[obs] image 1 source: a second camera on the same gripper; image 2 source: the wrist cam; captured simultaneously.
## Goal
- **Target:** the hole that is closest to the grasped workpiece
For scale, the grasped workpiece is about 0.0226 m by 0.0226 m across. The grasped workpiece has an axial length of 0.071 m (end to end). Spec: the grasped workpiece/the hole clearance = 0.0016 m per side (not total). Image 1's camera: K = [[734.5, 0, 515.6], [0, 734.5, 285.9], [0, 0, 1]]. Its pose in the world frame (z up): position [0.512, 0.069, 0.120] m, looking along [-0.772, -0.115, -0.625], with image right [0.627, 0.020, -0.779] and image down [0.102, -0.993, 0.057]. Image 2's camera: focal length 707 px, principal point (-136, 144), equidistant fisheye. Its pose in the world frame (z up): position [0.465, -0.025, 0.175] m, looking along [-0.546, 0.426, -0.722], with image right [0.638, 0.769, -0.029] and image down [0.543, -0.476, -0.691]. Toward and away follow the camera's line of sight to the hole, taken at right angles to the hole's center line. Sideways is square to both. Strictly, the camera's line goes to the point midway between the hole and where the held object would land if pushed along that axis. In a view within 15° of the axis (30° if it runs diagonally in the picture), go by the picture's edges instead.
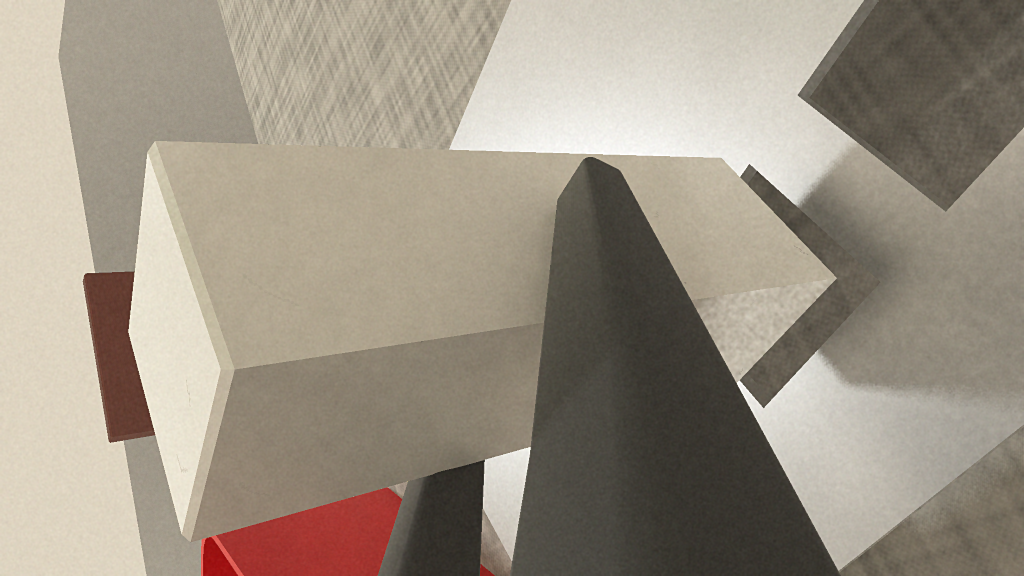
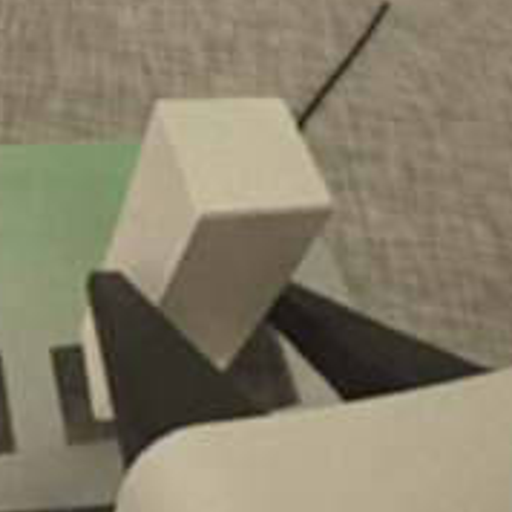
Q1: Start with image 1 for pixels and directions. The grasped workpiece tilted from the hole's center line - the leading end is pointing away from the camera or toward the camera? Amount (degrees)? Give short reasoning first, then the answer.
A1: If it were straight, the grasped workpiece would be seen about 35° from end-on
It's seen about 37° from end-on
Its rear end leans 37 - 35 = 2° away from the camera, so its leading end points toward the camera
Answer: 2 degrees toward

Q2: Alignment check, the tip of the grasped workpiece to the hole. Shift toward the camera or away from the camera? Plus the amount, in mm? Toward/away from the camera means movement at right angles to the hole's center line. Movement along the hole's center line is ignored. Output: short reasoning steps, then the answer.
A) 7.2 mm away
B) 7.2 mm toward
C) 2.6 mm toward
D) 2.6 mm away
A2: Image 1: leading end at (727, 275), hole at (756, 286)
Image 2: leading end at (135, 369), hole at (110, 389)
Let g be the gap along the axis, d the offset away from image 1's camera, and s the offset downward in image 1
s ≈ -1.9 mm
In image 1 it looks 3.6 mm out along the axis: 0.55 g + 0.84 d + 0.01 s = 3.6
In image 2 it looks 2.6 mm across the axis (right is positive): -1.0 d - 0.01 s = 2.6
Solving: g = 10.5 mm, d = -2.6 mm
Answer: D

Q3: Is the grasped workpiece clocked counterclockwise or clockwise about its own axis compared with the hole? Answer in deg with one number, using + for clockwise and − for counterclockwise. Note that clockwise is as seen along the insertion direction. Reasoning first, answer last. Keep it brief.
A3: Across its leading end, its midline runs from (682, 222) to (778, 334)
Matched to the hole, that would run from (680, 225) to (781, 331)
So it's rolled about 3° clockwise
Answer: 3

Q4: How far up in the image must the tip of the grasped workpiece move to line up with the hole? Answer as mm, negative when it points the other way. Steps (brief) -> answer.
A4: Leading end at (727, 275), hole at (756, 286)
Gap along the axis ≈ 10.4 mm
Pushed straight in, it lands at (770, 272)
Its miss has a component of 12.8 px up in the image
Scale that way ≈ 6.8 px/mm
Offset = 12.8 / 6.8 = 1.9 mm
Answer: -1.9

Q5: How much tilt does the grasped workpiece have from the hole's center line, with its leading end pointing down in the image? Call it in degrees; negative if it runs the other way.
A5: -2

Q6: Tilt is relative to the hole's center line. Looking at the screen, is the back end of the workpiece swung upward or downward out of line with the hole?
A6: downward
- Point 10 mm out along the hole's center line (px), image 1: (715, 290)
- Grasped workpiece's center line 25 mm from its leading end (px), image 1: (595, 292)
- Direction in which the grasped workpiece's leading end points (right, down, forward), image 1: [0.79, -0.09, 0.60]
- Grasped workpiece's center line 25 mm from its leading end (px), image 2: (166, 313)
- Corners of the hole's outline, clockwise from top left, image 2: (48, 347), (147, 335), (172, 431), (67, 447)
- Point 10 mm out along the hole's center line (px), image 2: (121, 370)
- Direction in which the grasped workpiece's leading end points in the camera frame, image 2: [0.07, 0.69, 0.72]
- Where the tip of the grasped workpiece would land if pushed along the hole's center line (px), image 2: (122, 388)

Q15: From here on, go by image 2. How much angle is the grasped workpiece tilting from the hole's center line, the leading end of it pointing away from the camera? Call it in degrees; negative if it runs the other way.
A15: 2

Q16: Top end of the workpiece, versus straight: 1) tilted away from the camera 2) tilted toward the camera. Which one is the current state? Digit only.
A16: 2
